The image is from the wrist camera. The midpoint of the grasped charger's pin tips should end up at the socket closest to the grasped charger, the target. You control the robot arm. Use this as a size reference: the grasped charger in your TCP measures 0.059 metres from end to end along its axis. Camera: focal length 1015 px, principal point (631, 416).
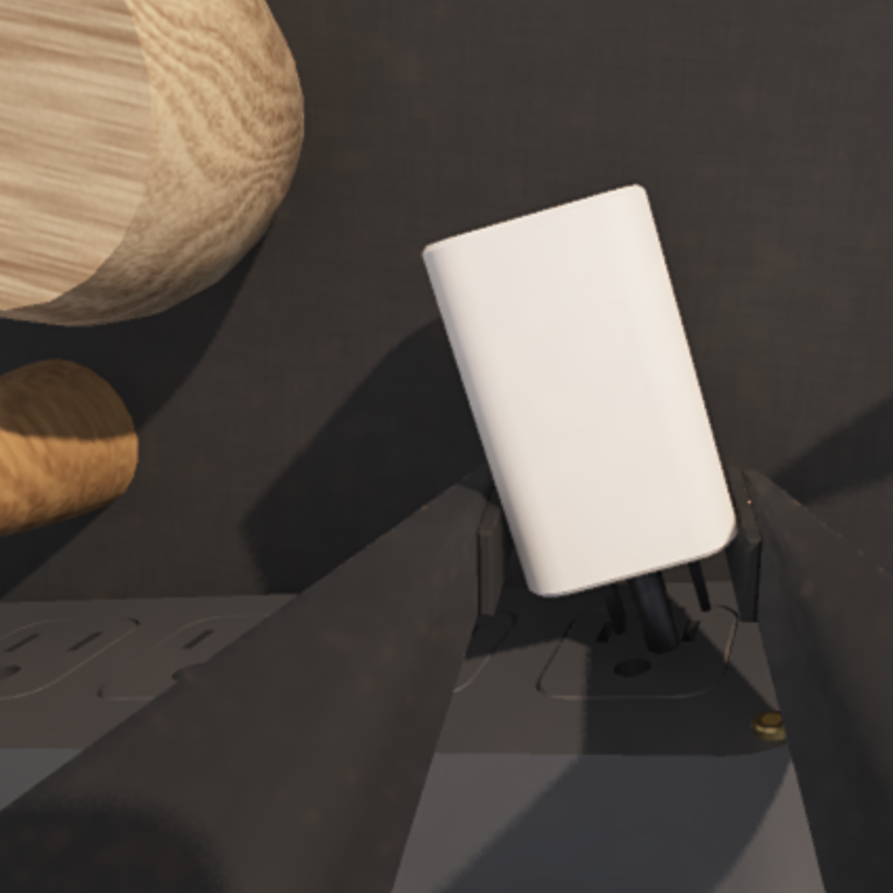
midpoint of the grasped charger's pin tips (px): (664, 629)
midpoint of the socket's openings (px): (641, 647)
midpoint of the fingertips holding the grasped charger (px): (620, 500)
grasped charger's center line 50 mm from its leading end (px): (562, 284)
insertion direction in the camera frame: [0.12, 0.97, 0.23]
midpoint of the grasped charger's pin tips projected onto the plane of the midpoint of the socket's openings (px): (666, 646)
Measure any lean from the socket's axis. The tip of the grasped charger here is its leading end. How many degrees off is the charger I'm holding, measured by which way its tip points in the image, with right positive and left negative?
9°
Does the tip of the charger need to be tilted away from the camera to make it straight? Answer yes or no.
yes
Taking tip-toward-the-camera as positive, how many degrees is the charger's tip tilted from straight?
3 degrees
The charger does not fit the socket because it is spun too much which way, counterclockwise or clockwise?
counterclockwise
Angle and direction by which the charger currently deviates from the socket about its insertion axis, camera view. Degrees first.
12° counterclockwise
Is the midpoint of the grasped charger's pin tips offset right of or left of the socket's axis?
right
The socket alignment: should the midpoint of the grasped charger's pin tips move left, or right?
left
